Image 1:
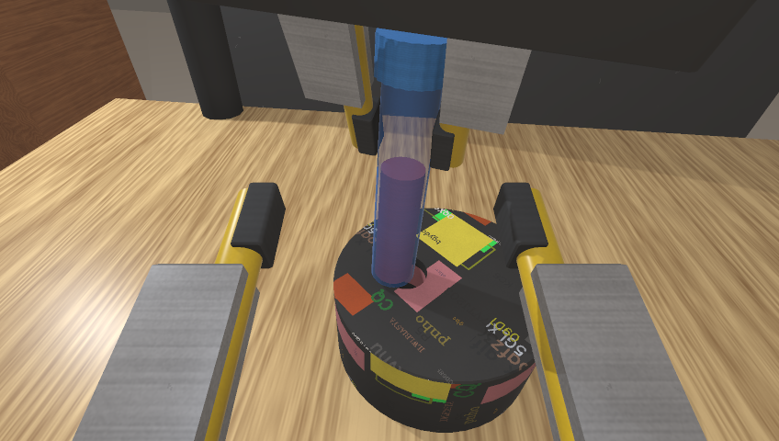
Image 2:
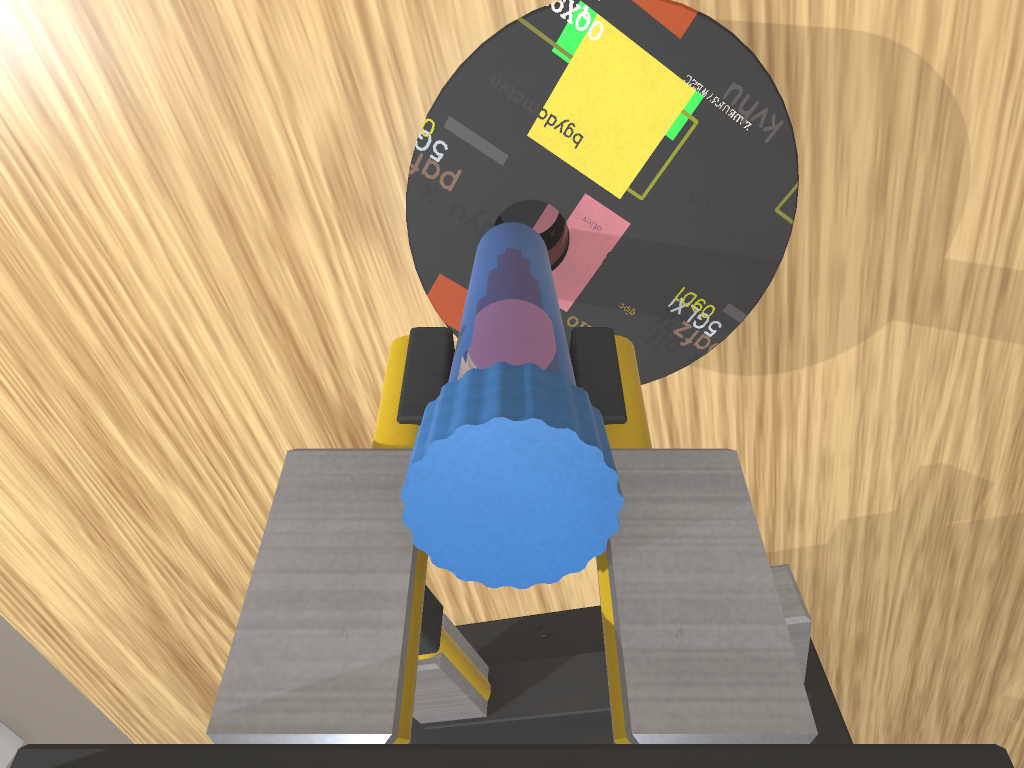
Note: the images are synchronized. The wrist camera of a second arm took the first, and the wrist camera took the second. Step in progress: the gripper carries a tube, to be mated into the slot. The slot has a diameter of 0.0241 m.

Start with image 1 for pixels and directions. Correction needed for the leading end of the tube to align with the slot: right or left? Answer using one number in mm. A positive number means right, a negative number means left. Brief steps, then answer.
Leading end at (392, 272), slot at (404, 271)
Gap along the axis ≈ 2.5 mm
Pushed straight in, it lands at (392, 275)
Its miss has a component of 12.1 px left
Scale that way ≈ 1.88 px/mm
Offset = 12.1 / 1.88 = 6.4 mm
So: 6.4
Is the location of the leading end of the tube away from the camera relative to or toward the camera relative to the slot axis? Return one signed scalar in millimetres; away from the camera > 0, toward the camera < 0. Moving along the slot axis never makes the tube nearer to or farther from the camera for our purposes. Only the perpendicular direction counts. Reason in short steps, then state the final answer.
Image 1: leading end at (392, 272), slot at (404, 271)
Image 2: leading end at (511, 258), slot at (530, 240)
Let g be the gap along the axis, d the offset away from image 1's camera, and s the offset to the right in image 1
s ≈ -6.4 mm
In image 1 it looks -1.2 mm out along the axis: 0.67 g + 0.74 d + 0.02 s = -1.2
In image 2 it looks 5.1 mm out along the axis: 0.26 g - 0.95 d - 0.15 s = 5.1
Solving: g = 2.5 mm, d = -3.7 mm
So: -3.7
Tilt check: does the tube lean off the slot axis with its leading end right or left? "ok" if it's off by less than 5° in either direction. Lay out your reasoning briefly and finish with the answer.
Leading end at (392, 272)
50 mm back along its center line: (400, 194)
If it were straight, that would be at (397, 195)
The difference has a component of 2.8 px right
At about 2.28 px/mm, that's 2.8 / 2.28 = 1.2 mm
Its back end leans asin(1.2 / 50) = 1° that way, so its leading end points left
So: ok
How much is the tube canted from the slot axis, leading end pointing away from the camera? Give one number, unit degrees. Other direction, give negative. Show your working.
Leading end at (392, 272)
50 mm back along its center line: (400, 194)
If it were straight, that would be at (397, 195)
The difference has a component of 1.3 px away from the camera
At about 1.36 px/mm, that's 1.3 / 1.36 = 1.0 mm
Its back end leans asin(1.0 / 50) = 1° that way, so its leading end points toward the camera
So: -1
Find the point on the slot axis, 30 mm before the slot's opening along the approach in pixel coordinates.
(408, 229)
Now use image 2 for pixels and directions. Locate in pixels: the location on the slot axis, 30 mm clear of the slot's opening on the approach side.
(531, 271)
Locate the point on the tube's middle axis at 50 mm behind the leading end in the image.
(511, 318)
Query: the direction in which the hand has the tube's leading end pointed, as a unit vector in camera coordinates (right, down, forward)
[0.00, -0.48, 0.88]
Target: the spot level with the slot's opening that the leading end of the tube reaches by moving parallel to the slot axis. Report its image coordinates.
(512, 255)
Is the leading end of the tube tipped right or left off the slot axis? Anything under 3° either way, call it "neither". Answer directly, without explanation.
neither
